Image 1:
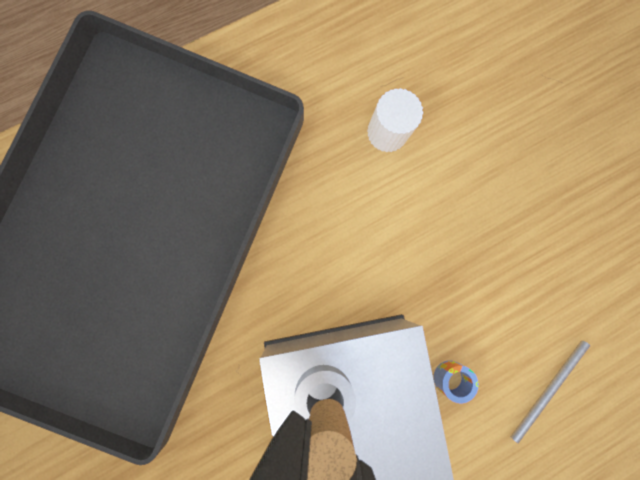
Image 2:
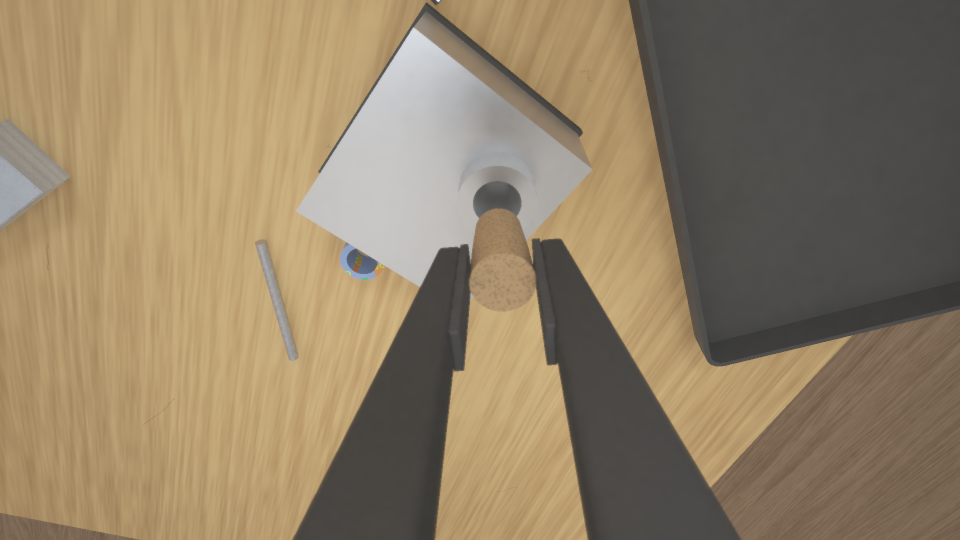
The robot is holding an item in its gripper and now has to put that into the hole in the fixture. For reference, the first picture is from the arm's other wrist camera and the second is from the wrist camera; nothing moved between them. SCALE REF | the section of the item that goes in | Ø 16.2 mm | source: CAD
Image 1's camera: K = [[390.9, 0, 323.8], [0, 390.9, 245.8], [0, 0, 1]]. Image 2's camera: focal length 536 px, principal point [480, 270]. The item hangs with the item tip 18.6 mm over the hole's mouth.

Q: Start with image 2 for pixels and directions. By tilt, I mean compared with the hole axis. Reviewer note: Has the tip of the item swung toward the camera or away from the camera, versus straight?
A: The tip has swung 4° away from the camera.

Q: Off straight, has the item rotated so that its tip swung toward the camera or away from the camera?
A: Away from the camera

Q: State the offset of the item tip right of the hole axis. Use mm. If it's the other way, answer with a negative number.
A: 0

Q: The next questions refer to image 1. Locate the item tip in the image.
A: [327, 417]

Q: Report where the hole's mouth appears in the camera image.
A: [325, 402]

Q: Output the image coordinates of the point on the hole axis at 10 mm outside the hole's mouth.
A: [326, 410]

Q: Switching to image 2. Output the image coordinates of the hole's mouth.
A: [497, 203]

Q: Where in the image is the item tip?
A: [498, 229]

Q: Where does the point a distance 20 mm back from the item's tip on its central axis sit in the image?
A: [500, 259]

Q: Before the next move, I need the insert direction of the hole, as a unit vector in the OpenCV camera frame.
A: [0.02, -0.54, 0.84]

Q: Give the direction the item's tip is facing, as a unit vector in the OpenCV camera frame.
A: [0.00, -0.48, 0.88]

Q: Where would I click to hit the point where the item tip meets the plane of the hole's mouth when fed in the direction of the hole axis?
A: [497, 203]

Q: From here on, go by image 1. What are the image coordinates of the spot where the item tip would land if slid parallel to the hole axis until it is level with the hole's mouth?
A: [324, 402]

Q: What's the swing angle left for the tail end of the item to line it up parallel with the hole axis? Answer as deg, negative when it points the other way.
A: -4

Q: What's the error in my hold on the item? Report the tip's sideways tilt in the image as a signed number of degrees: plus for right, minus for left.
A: 4°
